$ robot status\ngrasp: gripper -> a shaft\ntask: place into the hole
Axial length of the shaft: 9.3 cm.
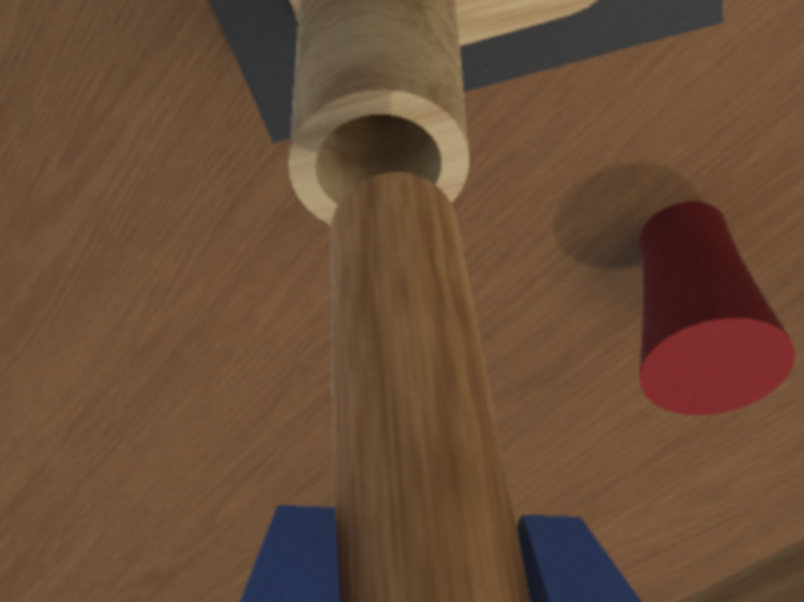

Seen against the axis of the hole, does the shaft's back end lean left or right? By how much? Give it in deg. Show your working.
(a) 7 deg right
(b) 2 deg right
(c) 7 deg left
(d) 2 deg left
Tip at [392, 224]
50 mm back along its center line: [413, 436]
If it were straight, that would be at [398, 506]
The difference has a component of 15.2 px right
At about 8.69 px/mm, that's 15.2 / 8.69 = 1.7 mm
Its back end leans asin(1.7 / 50) = 2° that way, so its tip points left
Final answer: b

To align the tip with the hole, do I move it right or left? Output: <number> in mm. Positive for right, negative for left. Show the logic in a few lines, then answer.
Tip at [392, 224], hole at [378, 167]
Gap along the axis ≈ 21.4 mm
Pushed straight in, it lands at [390, 133]
Its miss has a component of 13.2 px right
Scale that way ≈ 6.26 px/mm
Offset = 13.2 / 6.26 = 2.1 mm
Final answer: -2.1

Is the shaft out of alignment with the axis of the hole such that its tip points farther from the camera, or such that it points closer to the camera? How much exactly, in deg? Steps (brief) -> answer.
If it were straight, the shaft would be seen about 41° from end-on
It's seen about 28° from end-on
Its back end leans 41 - 28 = 13° closer to the camera, so its tip points farther from the camera
Final answer: 13 deg farther

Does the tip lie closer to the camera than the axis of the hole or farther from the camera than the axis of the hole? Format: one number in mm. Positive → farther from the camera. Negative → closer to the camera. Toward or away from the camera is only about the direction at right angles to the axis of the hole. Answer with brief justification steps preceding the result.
Tip at [392, 224], hole at [378, 167]
Gap along the axis ≈ 21.4 mm
Pushed straight in, it lands at [390, 133]
Its miss has a component of 33.2 px closer to the camera
Scale that way ≈ 5.08 px/mm
Offset = 33.2 / 5.08 = 6.5 mm
Final answer: -6.5

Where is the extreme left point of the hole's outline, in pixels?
[315, 169]

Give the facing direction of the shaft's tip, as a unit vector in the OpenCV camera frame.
[0.04, -0.63, 0.77]

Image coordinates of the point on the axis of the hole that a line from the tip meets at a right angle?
[379, 258]
